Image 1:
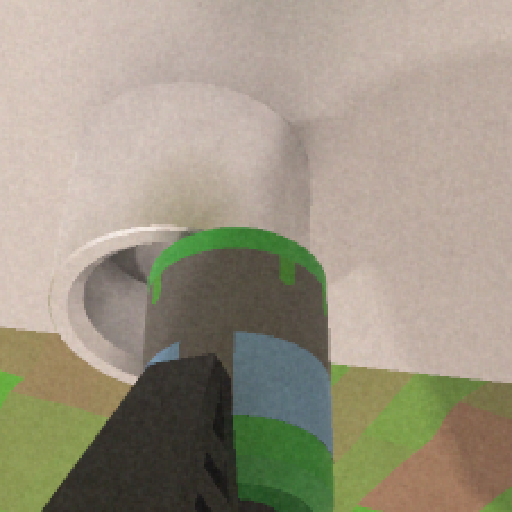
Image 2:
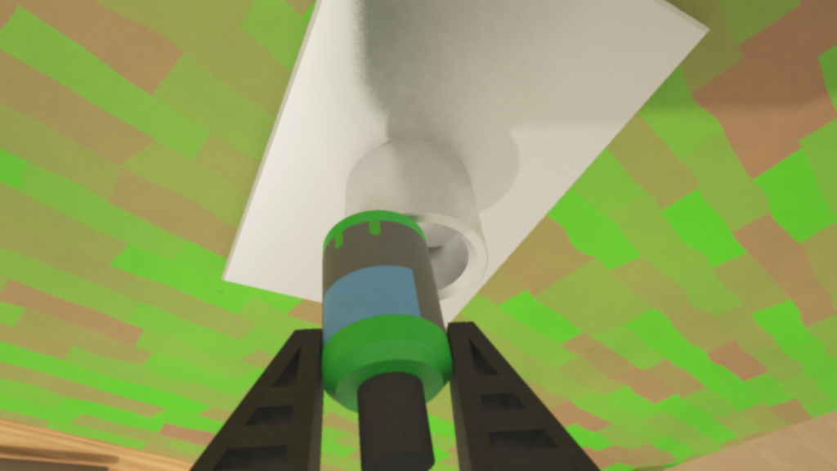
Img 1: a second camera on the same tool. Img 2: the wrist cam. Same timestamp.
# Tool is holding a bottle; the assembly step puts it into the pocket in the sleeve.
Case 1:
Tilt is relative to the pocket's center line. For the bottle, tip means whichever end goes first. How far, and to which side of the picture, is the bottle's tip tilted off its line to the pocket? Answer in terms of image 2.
3.6° to the left
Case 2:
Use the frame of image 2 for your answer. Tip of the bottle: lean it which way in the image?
Right
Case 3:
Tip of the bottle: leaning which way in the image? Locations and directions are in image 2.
Left
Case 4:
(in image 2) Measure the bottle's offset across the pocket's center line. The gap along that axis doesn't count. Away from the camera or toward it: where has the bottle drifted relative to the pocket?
Toward it
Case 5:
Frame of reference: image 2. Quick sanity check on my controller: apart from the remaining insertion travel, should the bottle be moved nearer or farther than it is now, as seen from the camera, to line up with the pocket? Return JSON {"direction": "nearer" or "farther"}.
{"direction": "farther"}
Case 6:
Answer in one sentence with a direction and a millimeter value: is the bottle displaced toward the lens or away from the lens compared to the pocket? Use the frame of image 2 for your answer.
It is displaced 12 mm toward the lens.
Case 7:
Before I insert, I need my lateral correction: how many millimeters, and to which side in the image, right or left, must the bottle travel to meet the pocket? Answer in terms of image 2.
9 mm, right
